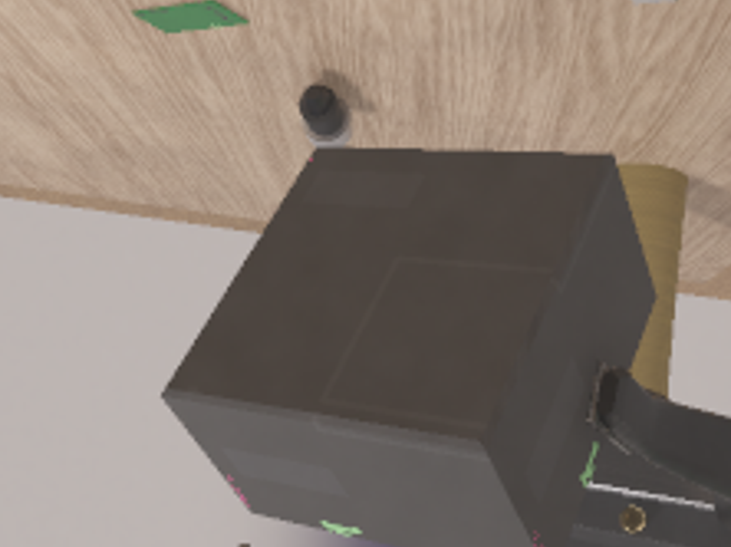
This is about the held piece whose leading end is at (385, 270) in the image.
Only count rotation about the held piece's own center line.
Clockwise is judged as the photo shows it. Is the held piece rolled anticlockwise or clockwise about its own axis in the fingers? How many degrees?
2° clockwise
